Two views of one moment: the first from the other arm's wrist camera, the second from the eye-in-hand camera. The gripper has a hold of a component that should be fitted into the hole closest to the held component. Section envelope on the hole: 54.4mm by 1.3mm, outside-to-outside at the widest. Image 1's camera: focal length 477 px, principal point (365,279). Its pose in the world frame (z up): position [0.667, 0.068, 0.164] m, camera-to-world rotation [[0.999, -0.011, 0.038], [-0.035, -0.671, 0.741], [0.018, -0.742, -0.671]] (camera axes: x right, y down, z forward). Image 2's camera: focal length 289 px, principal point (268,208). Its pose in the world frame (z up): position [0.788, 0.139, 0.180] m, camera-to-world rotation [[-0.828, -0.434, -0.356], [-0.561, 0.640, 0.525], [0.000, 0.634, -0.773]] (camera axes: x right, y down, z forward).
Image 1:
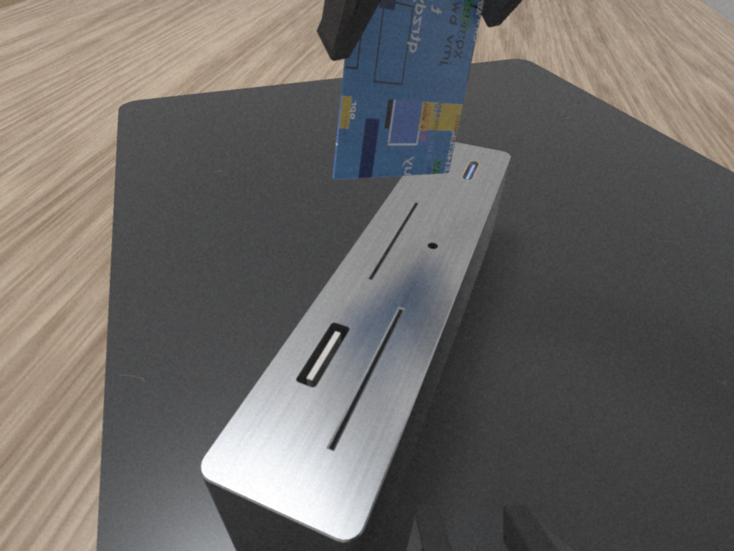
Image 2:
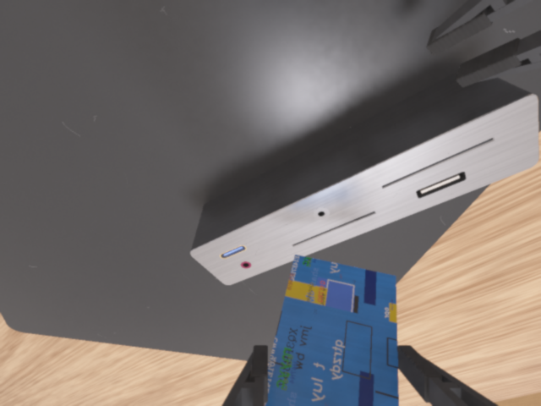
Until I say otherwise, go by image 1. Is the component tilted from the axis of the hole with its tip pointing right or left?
left

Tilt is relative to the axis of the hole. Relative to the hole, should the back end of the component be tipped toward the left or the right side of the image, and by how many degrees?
Toward the left side, 5 degrees

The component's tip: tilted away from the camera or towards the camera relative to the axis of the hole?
towards

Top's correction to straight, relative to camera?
17° toward the camera.

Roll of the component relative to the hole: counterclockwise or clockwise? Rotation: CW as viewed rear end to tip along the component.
clockwise

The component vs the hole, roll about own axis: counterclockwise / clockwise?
clockwise

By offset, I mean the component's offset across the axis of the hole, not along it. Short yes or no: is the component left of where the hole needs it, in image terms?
Yes

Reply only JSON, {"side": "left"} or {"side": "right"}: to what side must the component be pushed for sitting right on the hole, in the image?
{"side": "right"}

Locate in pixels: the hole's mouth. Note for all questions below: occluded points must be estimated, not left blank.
(395,236)

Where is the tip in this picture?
(396,176)

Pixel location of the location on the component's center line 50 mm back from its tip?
(420,17)

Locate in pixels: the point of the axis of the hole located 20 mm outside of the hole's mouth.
(398,192)

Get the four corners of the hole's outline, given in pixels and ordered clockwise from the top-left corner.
(414,202), (417,203), (372,277), (369,276)

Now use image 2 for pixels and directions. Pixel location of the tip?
(343,264)

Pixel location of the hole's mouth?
(331,229)

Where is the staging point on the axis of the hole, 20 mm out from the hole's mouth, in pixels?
(337,254)

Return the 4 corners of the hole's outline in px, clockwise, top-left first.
(293,244), (372,212), (373,213), (294,245)

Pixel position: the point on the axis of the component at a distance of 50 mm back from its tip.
(333,363)

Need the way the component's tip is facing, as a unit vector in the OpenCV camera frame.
[0.26, -0.73, 0.63]

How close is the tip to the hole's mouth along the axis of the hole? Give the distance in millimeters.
27 mm

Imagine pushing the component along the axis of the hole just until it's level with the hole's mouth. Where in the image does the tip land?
(334,230)

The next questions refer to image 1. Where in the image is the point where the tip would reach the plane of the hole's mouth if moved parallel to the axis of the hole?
(391,237)

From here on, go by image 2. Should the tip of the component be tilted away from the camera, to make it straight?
Yes

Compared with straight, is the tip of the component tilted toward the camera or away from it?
The tip is tilted 5° toward the camera.

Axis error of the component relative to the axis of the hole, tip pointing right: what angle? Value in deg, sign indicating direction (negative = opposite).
17

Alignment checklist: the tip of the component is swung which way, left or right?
right
